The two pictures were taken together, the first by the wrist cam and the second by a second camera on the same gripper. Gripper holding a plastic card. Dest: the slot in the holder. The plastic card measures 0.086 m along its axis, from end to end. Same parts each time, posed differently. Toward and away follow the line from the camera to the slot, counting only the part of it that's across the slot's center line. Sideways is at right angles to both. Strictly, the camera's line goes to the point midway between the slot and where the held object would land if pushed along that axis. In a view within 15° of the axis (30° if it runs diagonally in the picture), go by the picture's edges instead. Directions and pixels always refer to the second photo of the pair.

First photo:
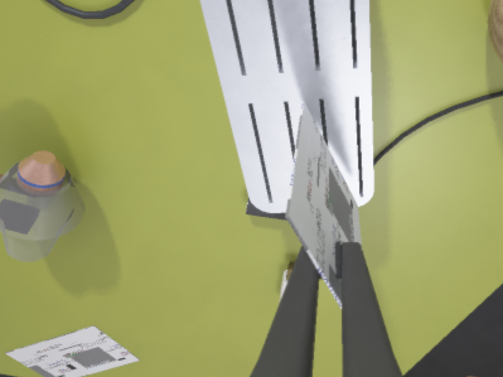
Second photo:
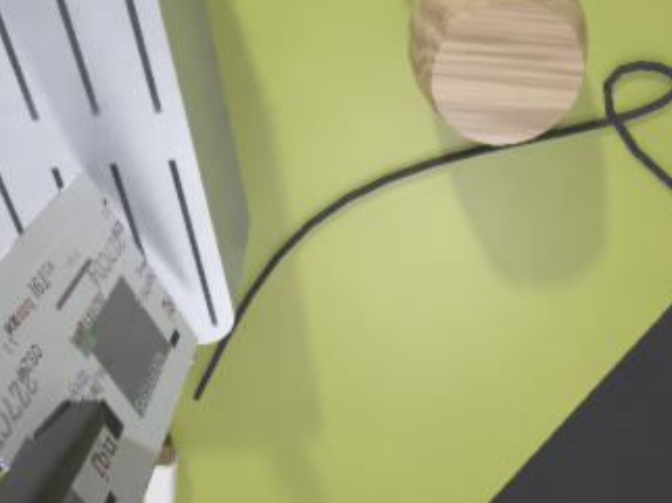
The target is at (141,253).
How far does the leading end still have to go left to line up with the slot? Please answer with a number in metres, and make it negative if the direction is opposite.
0.001
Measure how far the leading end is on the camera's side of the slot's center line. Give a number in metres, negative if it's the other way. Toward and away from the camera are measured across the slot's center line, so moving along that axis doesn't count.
0.003
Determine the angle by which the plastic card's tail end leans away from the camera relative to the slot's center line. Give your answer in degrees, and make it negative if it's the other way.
-10.9

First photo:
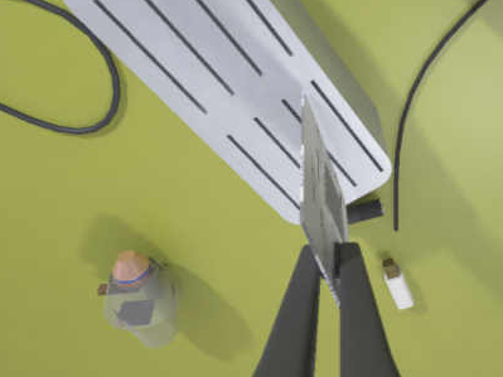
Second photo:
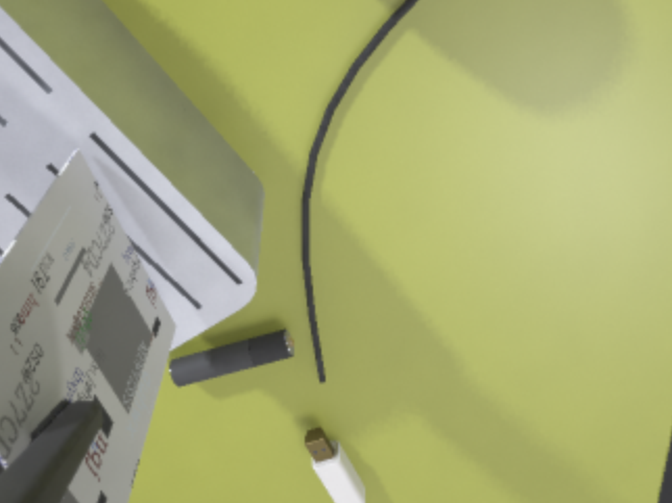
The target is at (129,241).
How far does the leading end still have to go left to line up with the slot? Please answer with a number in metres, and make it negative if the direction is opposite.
0.000
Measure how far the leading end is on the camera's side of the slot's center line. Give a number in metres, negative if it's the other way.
0.003
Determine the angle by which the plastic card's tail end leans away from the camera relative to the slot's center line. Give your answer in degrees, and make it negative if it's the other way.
-4.5

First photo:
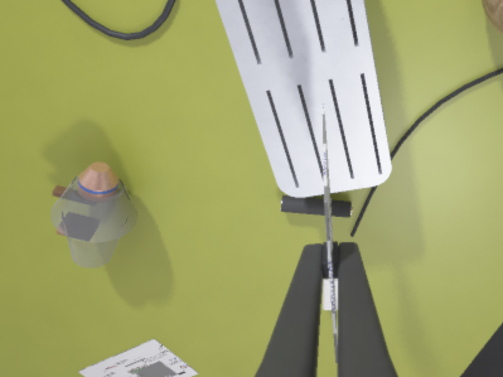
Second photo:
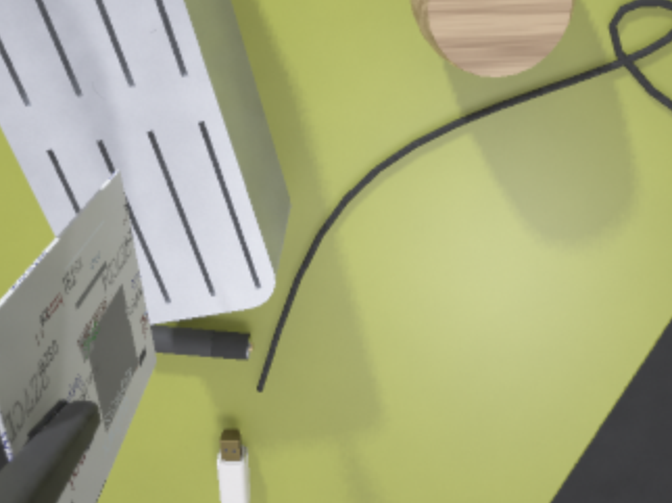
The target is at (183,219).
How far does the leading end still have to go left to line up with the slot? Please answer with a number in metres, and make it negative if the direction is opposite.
-0.006
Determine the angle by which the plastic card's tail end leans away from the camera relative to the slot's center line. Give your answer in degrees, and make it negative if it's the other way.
-9.9

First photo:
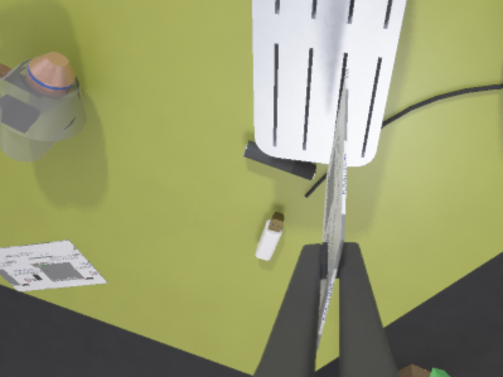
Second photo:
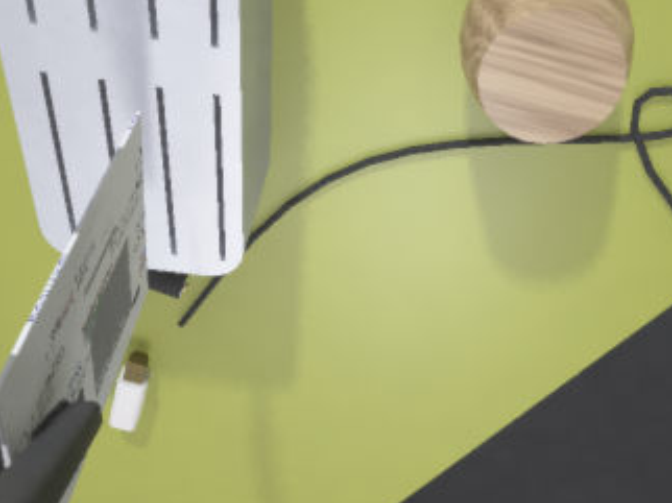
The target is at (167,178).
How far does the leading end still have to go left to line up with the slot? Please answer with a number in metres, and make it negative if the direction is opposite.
-0.002
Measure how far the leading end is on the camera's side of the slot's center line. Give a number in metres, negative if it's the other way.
0.005
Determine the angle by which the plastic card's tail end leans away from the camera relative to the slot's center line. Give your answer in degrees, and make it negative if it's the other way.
-2.6
